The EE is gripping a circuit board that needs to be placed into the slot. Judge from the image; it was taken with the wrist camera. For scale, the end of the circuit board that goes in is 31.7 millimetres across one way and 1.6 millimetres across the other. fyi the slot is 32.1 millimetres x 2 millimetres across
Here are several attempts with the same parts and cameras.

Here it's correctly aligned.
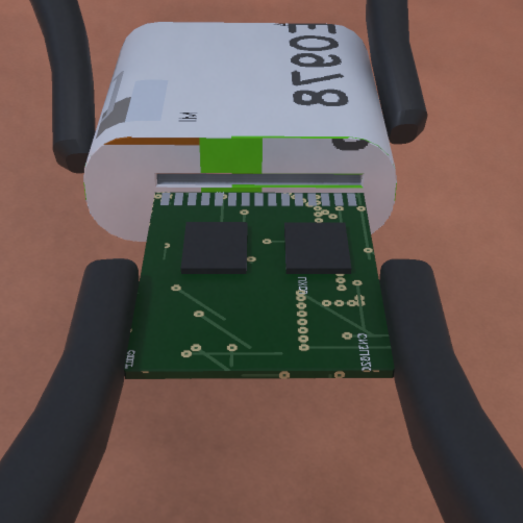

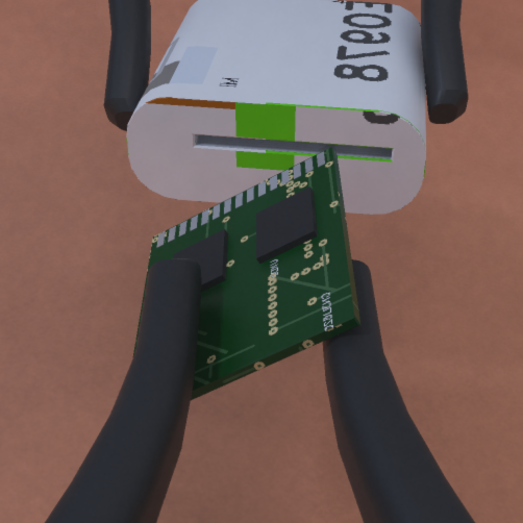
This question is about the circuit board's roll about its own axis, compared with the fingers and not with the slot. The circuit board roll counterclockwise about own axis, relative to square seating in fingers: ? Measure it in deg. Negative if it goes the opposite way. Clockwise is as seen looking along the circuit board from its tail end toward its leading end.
31
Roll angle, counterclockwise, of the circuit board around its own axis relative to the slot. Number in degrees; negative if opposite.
31
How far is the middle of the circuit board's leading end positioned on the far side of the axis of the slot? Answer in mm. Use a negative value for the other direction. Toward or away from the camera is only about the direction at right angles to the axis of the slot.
3.1
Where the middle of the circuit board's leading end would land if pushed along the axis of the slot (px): (254, 155)

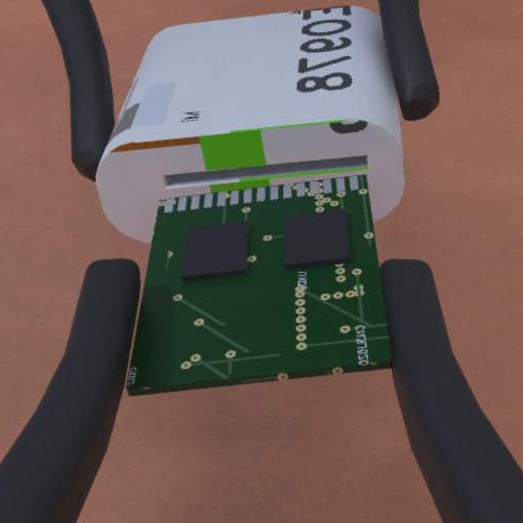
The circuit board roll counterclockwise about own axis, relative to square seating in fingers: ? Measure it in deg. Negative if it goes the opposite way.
9
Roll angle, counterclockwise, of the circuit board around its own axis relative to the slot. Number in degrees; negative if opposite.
0
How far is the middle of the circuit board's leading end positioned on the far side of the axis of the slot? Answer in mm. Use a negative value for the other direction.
-0.1
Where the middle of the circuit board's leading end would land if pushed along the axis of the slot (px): (265, 171)

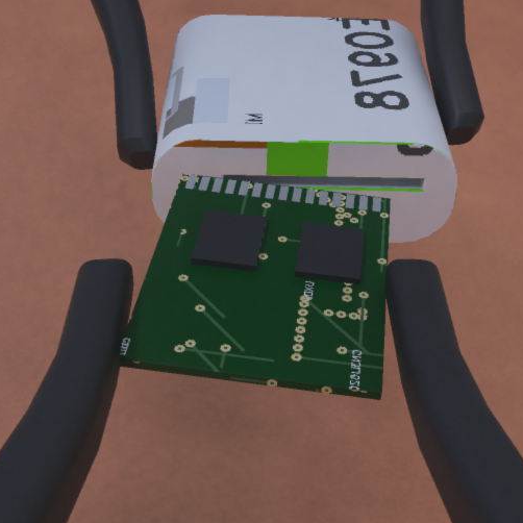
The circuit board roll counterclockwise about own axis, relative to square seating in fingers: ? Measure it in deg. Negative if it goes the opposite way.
-3
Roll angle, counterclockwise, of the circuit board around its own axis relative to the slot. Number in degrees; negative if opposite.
-2
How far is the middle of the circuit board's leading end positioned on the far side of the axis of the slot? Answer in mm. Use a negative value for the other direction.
-3.8
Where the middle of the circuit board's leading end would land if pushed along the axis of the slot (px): (284, 165)

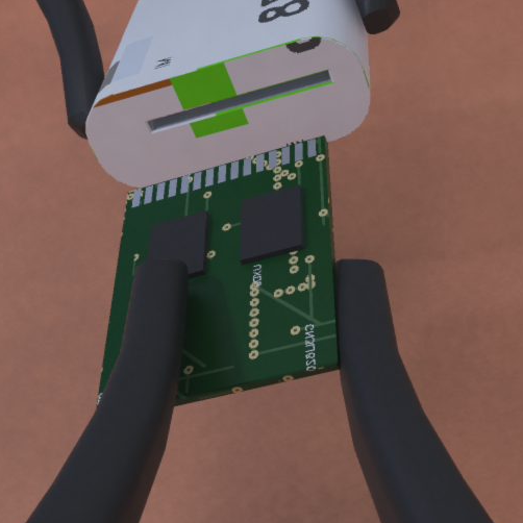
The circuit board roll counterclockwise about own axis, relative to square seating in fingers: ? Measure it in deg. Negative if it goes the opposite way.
22
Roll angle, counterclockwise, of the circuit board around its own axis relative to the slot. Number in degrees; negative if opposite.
2
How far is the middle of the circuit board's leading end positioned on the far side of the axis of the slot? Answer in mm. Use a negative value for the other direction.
-0.1
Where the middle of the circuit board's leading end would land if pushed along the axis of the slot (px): (237, 101)

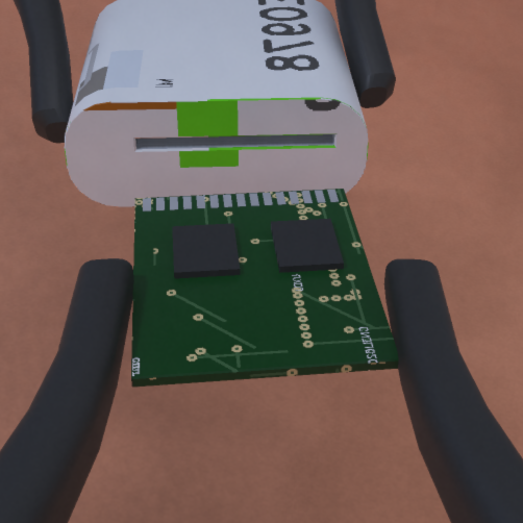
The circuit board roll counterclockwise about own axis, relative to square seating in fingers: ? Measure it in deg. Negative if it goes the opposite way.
0
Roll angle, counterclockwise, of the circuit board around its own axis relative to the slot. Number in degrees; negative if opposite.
0
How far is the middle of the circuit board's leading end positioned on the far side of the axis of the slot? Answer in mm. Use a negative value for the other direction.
2.7
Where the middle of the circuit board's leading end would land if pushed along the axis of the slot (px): (238, 157)

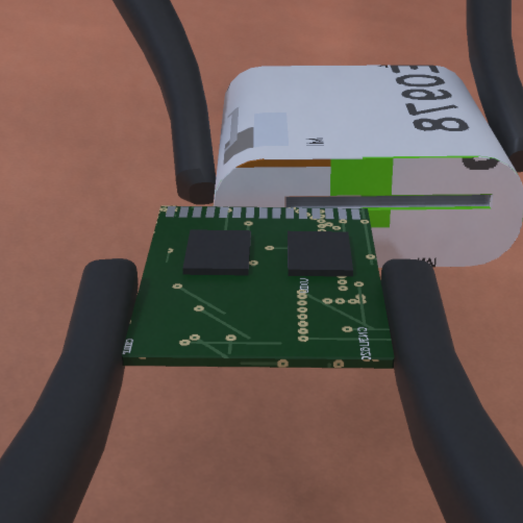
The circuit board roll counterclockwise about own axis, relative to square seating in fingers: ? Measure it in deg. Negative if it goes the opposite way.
0
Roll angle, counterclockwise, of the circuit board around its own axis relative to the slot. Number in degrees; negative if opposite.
-1
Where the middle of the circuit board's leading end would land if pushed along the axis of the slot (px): (264, 204)

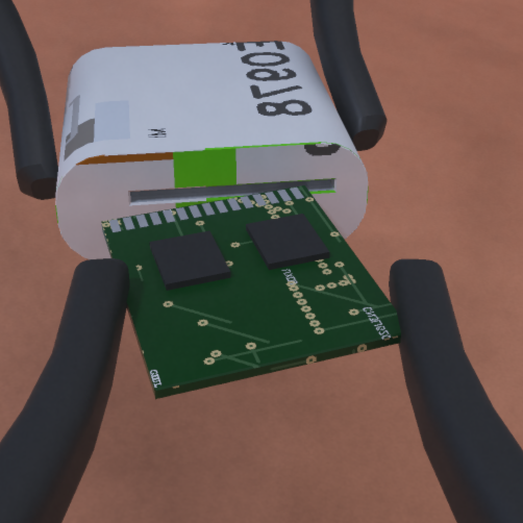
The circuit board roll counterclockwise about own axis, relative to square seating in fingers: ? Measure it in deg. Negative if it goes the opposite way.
2
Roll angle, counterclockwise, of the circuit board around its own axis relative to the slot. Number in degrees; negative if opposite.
2
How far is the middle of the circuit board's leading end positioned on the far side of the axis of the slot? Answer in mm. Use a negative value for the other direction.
-0.8
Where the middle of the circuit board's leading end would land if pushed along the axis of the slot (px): (203, 193)
